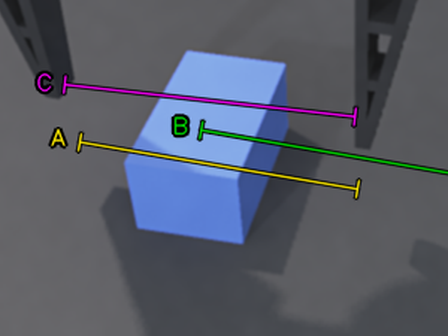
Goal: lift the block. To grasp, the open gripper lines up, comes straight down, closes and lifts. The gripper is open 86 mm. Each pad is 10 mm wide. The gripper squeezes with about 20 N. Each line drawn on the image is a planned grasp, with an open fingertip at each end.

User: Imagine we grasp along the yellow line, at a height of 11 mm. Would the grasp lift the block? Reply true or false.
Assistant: true
